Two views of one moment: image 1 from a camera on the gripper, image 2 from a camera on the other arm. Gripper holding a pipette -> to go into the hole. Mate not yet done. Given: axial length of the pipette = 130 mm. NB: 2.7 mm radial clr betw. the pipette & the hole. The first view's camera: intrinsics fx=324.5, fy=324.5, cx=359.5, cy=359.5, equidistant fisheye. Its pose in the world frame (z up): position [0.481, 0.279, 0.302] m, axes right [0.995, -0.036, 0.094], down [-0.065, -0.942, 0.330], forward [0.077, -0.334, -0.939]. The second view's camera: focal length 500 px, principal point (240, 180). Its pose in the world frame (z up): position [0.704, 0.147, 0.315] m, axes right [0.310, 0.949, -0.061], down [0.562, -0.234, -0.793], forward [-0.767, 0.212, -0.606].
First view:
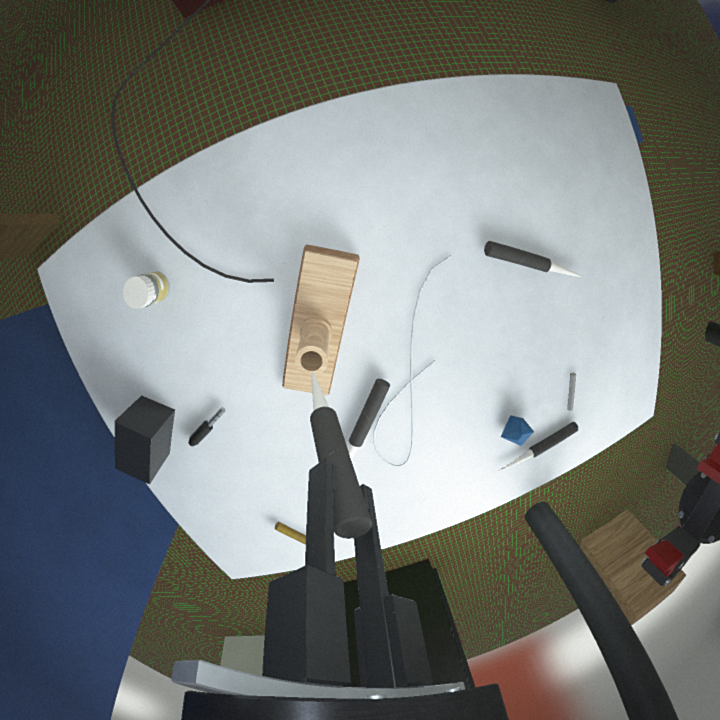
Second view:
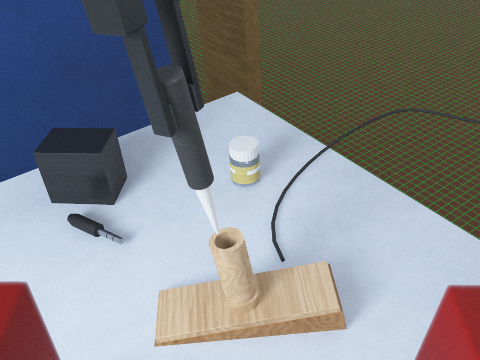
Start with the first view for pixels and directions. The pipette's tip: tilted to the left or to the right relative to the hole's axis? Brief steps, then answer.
Tip at (312, 372)
50 mm back along its center line: (322, 414)
If it were straight, that would be at (307, 413)
The difference has a component of 15.3 px to the right
At about 1.72 px/mm, that's 15.3 / 1.72 = 8.9 mm
Its rear end leans asin(8.9 / 50) = 10° that way, so its tip points to the left
Final answer: left
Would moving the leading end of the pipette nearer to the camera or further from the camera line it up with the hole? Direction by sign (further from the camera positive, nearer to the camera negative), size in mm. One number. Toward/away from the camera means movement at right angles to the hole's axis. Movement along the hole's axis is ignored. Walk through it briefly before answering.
The first view: tip at (312, 372), hole at (311, 361)
The second view: tip at (217, 232), hole at (226, 240)
Let g be the gap along the axis, d the offset away from the first view's camera, and s the offset to the right in the first view
s ≈ 1.8 mm
In the first view it looks 7.7 mm out along the axis: 0.45 g + 0.89 d - 0.01 s = 7.7
In the second view it looks 6.1 mm out along the axis: 0.73 g + 0.08 d - 0.68 s = 6.1
Solving: g = 9.6 mm, d = 3.8 mm
Final answer: -3.8
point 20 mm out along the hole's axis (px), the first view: (309, 374)
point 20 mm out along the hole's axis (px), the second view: (219, 218)
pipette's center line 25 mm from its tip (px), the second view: (210, 209)
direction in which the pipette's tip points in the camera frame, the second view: [0.15, 0.66, 0.74]
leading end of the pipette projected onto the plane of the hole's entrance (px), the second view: (220, 243)
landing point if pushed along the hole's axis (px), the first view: (313, 366)
